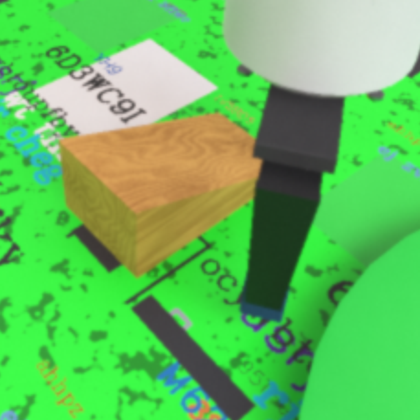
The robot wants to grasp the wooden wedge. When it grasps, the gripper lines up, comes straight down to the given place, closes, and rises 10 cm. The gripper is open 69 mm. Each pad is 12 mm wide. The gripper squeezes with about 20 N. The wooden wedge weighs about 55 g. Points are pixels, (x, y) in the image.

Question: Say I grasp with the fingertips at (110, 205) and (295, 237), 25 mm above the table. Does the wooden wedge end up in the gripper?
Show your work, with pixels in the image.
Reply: Way in: a finger hits the wooden wedge at (108, 182).
Answer: No.
